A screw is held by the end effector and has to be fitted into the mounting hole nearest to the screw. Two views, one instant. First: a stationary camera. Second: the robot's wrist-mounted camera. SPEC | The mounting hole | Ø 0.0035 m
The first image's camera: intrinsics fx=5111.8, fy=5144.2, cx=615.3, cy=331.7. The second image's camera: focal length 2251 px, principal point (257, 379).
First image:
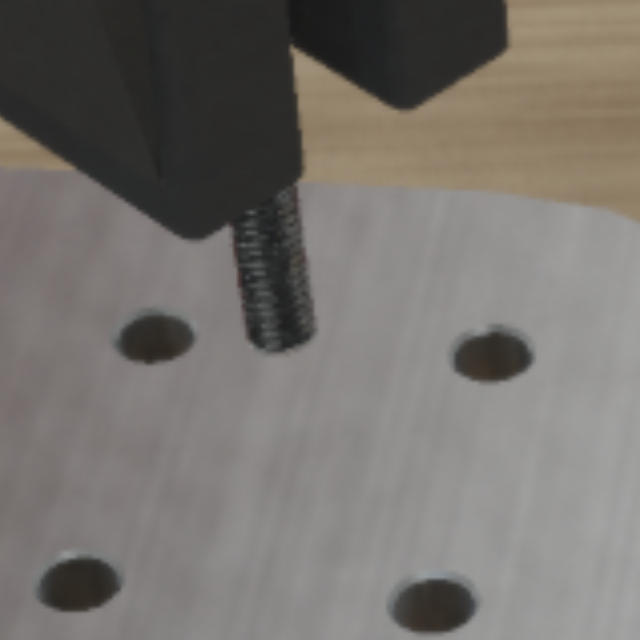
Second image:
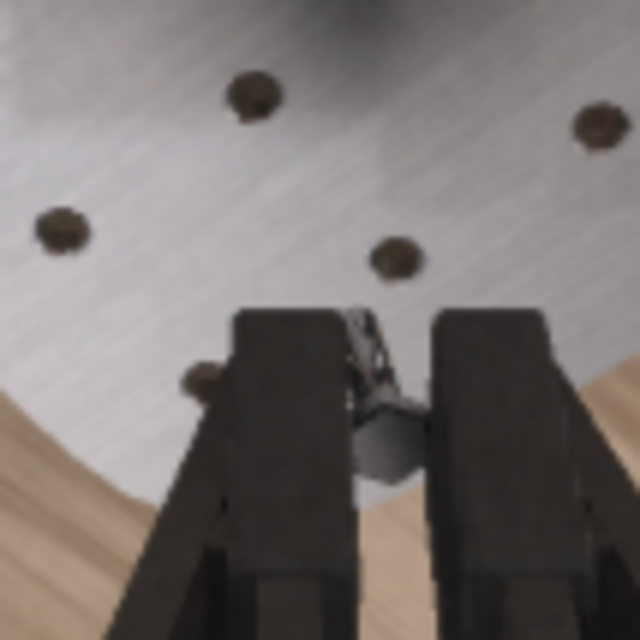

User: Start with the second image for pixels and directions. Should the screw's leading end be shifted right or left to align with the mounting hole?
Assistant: right
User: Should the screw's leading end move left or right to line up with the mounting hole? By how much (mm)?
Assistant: 3.0 mm right
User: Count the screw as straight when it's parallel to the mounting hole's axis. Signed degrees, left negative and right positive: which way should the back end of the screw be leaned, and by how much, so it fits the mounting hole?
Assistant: -5.1°
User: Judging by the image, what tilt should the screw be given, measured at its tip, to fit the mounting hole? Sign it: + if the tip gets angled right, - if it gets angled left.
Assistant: 5.1°
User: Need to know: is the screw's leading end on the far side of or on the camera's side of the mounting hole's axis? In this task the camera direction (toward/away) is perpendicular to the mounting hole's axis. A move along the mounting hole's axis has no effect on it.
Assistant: camera's side
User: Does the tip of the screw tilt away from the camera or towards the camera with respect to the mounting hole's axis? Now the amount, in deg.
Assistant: 7.6° away
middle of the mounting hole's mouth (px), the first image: (433, 602)
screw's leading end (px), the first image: (282, 337)
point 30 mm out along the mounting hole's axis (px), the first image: (381, 44)
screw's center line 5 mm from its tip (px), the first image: (267, 233)
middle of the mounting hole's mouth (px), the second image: (397, 262)
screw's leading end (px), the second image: (356, 326)
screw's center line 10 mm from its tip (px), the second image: (376, 397)
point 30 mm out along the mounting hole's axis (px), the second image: (425, 528)
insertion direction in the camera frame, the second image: [0.00, -0.55, 0.83]
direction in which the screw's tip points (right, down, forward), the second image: [-0.08, -0.43, 0.90]
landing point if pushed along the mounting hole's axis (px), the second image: (348, 210)
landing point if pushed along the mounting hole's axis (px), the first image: (312, 598)
